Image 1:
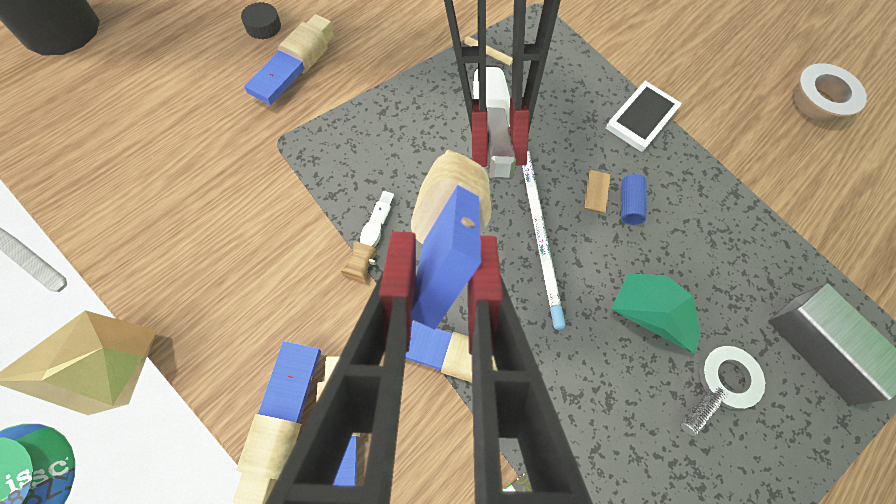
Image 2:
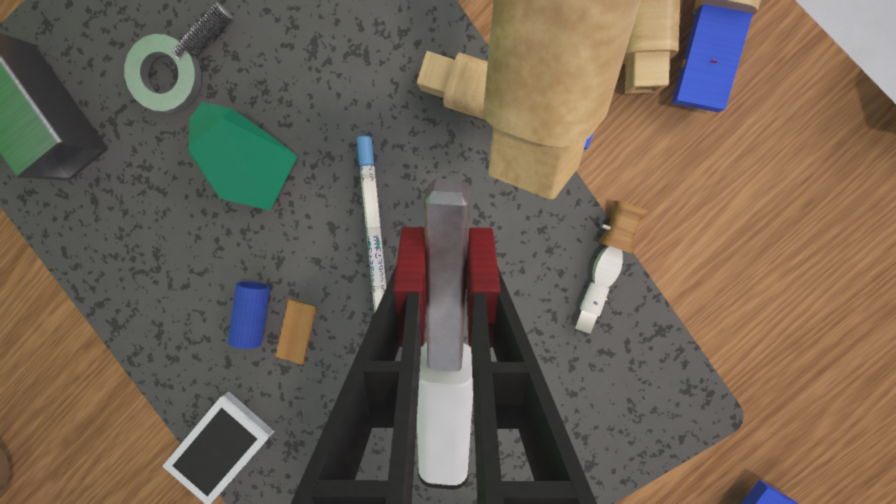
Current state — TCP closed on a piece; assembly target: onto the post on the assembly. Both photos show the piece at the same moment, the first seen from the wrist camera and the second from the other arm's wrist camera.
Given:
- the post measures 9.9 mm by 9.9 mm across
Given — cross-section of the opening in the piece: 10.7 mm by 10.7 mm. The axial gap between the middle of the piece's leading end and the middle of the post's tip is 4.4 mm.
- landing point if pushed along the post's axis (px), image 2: (531, 188)
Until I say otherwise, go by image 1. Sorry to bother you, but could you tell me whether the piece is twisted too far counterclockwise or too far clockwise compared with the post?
Clockwise
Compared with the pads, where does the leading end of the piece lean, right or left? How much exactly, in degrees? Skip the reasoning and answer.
2 degrees right
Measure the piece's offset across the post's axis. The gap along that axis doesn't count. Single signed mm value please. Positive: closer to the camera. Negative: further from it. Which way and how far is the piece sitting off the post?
1.9
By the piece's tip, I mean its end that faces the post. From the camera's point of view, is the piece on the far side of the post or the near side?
The near side
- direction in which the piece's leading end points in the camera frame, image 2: [-0.04, 0.70, 0.71]
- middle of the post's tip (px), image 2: (448, 185)
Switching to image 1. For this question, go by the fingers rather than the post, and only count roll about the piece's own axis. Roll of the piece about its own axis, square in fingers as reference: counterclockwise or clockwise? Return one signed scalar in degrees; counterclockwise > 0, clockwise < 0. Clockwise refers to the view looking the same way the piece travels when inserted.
-27
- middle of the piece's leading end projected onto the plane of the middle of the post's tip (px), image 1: (455, 170)
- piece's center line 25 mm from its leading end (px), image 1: (452, 198)
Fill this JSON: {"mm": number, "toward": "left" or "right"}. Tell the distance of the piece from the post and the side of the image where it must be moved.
{"mm": 18.4, "toward": "right"}
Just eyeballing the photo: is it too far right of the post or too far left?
It's too far left.
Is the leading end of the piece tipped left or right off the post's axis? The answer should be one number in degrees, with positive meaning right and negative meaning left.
1
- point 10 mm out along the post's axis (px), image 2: (448, 142)
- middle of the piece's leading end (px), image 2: (534, 170)
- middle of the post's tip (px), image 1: (502, 170)
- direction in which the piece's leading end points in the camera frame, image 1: [0.04, -0.47, 0.88]
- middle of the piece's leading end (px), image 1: (455, 175)
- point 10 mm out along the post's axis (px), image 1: (504, 182)
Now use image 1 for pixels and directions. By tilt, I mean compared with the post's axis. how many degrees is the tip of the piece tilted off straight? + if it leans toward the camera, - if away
-9°
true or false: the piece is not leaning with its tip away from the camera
false
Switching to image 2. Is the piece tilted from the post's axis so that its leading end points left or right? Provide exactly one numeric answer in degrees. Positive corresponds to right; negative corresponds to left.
-2
